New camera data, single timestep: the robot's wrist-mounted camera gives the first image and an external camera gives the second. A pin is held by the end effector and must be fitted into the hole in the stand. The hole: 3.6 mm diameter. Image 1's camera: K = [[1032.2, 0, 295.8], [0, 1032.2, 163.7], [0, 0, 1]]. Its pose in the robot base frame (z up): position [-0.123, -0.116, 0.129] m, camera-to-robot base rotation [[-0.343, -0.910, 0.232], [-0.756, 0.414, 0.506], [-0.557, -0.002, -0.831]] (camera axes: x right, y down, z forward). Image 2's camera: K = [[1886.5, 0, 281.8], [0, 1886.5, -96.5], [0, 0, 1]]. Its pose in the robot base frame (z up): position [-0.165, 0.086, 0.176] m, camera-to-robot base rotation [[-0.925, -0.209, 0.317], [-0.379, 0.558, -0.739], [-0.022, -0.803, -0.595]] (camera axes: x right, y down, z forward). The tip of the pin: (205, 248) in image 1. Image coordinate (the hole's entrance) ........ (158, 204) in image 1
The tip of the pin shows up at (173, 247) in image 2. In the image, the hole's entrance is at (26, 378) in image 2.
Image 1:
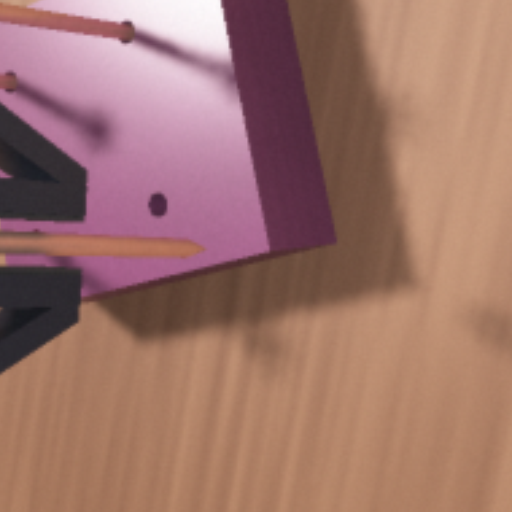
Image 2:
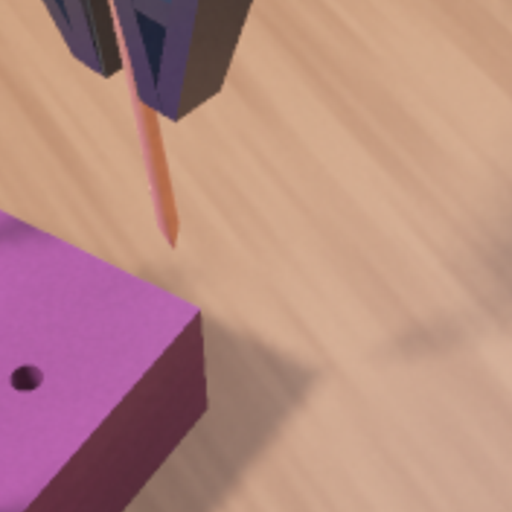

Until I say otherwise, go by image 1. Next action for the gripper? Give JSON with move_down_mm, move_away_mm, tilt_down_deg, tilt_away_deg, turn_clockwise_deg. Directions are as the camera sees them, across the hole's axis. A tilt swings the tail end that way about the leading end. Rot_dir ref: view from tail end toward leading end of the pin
{"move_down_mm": -6.3, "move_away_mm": 16.7, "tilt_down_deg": 5, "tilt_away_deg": -2, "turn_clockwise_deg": 0}
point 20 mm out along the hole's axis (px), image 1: (52, 209)
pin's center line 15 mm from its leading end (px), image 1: (117, 246)
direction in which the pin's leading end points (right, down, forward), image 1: [0.60, 0.09, 0.80]
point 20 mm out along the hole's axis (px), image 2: (6, 247)
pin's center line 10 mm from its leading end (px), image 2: (159, 179)
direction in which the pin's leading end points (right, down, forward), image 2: [0.12, 0.81, 0.57]
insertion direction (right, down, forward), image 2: [0.02, 0.80, 0.60]
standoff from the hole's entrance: 11 mm
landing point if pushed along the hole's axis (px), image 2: (179, 315)
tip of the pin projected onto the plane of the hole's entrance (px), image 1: (255, 243)

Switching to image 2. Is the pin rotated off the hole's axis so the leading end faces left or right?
right

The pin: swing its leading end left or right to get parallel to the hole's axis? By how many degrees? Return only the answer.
5.1 deg left
